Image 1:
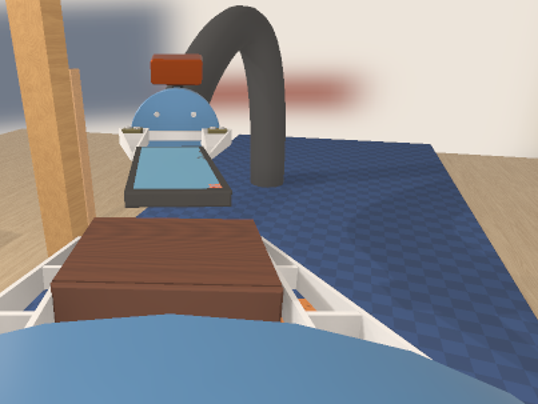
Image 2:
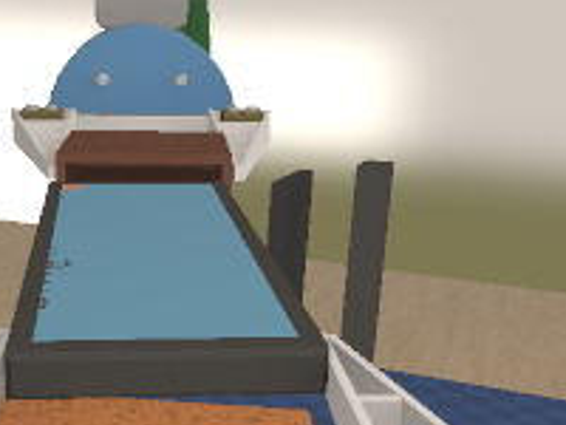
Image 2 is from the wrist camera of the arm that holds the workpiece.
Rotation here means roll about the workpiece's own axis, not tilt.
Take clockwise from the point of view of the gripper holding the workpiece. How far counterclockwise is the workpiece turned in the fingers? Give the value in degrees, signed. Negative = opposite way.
0.0
